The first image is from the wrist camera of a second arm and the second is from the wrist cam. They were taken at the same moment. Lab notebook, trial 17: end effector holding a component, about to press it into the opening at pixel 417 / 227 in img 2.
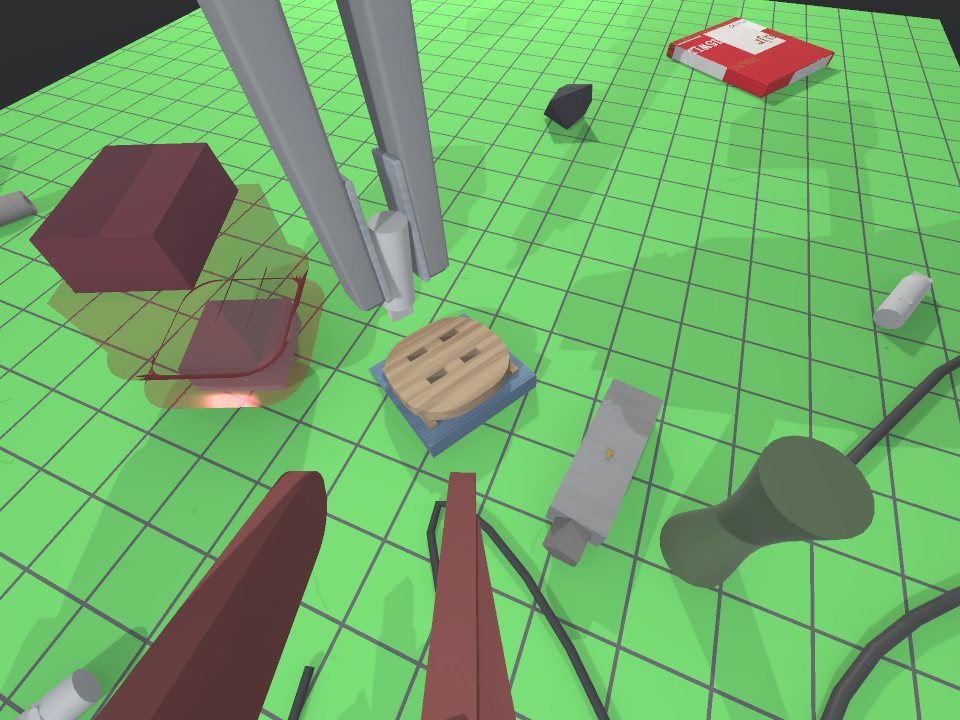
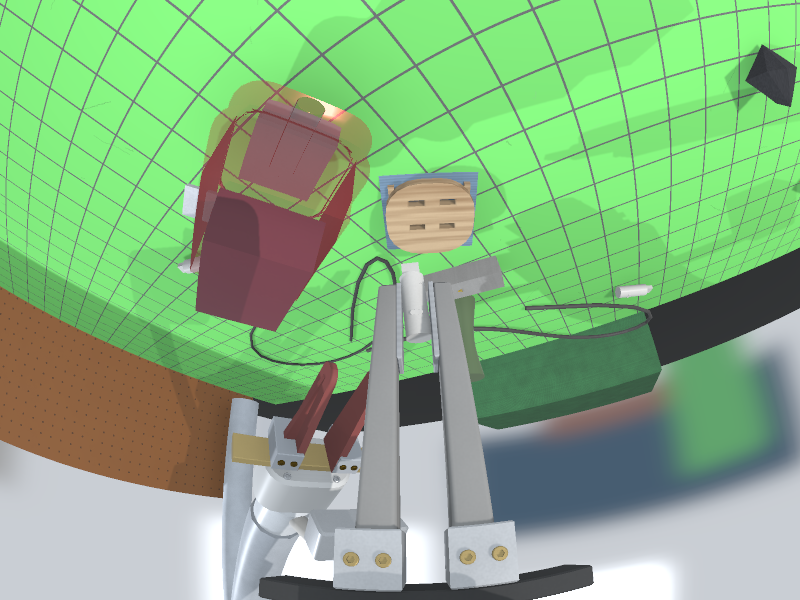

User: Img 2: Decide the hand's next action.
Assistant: Tilt the component's back end 4 degrees left and 10 degrees closer to the camera, pivoting on its tip. Shift the component 5 mm right and 3 mm farther from the camera. Then guide it straight in.
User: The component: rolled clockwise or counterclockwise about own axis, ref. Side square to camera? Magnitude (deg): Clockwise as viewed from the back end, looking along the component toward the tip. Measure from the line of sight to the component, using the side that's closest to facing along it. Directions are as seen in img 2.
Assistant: 3 degrees clockwise
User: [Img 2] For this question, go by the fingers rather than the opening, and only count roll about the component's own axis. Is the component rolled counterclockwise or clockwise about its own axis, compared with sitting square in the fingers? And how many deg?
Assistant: 0 degrees
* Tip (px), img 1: (401, 314)
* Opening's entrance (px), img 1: (437, 375)
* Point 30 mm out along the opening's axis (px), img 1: (419, 312)
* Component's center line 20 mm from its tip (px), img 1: (394, 265)
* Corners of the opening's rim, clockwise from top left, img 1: (426, 378), (443, 367), (448, 372), (430, 383)
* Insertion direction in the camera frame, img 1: [0.12, 0.67, 0.74]
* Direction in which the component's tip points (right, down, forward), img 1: [-0.04, 0.60, 0.80]
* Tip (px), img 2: (409, 264)
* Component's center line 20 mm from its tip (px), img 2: (415, 305)
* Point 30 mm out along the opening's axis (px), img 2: (420, 270)
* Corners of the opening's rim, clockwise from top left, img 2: (409, 225), (425, 224), (425, 229), (410, 230)
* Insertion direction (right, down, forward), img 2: [-0.01, -0.76, 0.65]
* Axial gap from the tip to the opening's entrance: 30 mm
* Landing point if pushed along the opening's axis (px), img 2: (407, 222)
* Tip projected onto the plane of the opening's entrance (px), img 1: (421, 376)
